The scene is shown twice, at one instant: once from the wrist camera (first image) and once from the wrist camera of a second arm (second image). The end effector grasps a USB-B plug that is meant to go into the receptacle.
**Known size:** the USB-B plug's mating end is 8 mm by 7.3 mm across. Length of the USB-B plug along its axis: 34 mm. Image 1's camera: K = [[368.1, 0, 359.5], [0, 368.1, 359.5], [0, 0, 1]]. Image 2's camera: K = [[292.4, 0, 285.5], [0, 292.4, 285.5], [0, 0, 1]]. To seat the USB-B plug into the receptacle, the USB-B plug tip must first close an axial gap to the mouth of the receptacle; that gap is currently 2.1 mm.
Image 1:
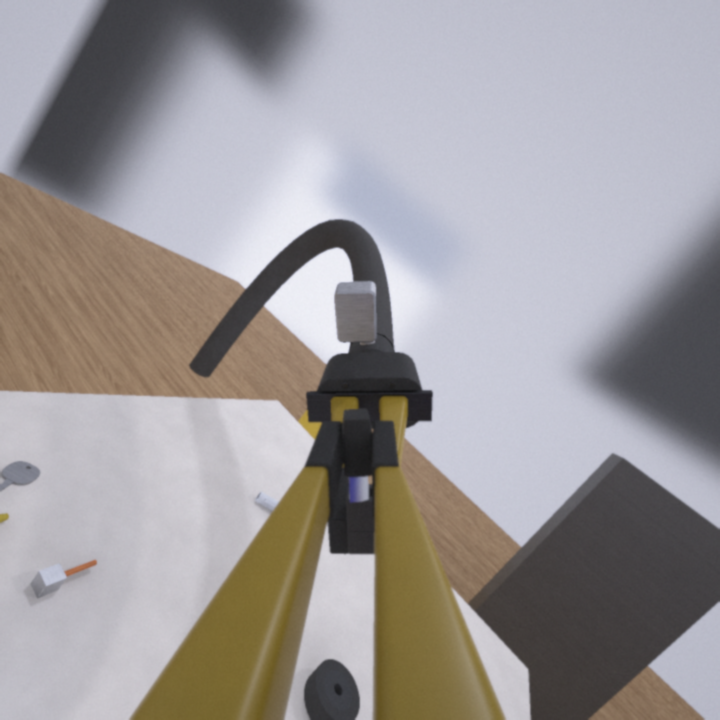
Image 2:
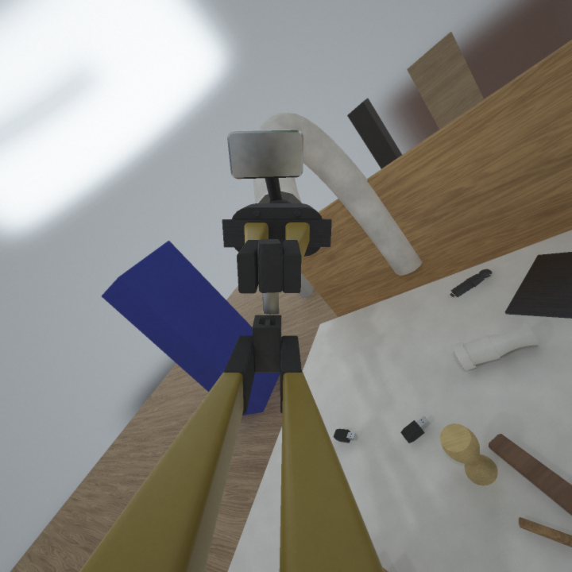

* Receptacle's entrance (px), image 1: [362, 492]
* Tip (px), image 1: [358, 496]
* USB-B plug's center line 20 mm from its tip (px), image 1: [357, 449]
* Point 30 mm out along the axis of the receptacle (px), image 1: [360, 423]
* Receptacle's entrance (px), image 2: [267, 321]
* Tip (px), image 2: [270, 311]
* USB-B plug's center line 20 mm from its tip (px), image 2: [270, 271]
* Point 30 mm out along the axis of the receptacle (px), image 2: [266, 258]
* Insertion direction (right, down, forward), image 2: [0.00, 0.94, 0.33]
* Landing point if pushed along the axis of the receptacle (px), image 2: [270, 315]
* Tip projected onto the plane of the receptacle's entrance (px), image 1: [358, 501]
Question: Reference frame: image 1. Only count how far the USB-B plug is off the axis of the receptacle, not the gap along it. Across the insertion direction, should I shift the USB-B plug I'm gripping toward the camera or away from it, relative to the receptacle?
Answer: I should shift it away from the camera.
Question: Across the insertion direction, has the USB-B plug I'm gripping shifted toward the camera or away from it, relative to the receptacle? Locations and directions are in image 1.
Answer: It has shifted toward the camera.
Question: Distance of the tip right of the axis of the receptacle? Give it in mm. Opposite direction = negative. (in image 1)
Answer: -2
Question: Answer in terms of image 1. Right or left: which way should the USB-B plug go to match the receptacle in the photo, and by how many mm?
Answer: Right, 2 mm
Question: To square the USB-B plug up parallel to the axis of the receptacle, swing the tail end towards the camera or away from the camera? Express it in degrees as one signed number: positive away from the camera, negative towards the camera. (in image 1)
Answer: +1
